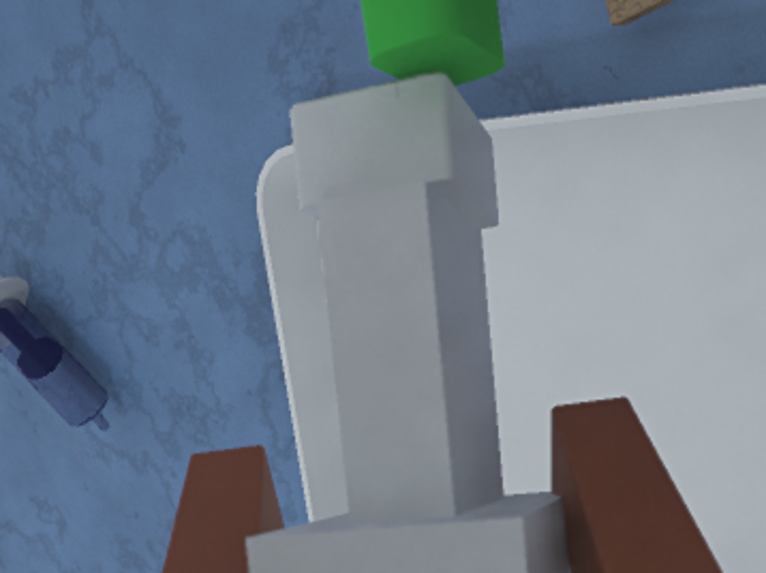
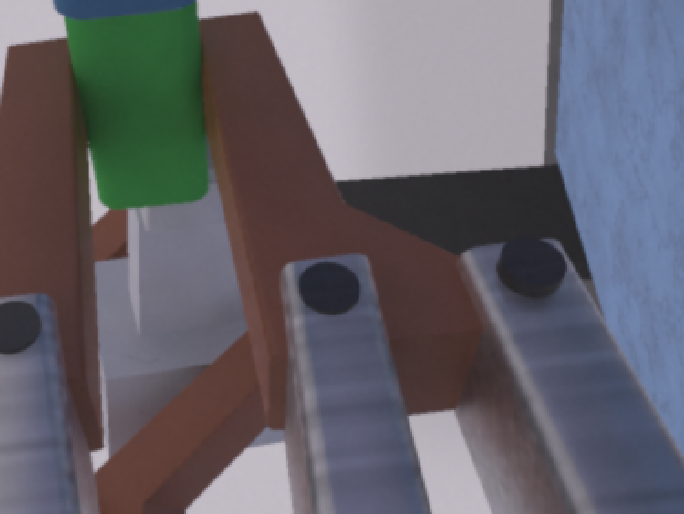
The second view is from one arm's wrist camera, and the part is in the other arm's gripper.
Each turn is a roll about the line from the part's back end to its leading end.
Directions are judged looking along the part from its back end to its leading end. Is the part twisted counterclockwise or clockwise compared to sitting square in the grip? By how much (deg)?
16° counterclockwise
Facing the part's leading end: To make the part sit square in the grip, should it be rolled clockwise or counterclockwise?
counterclockwise
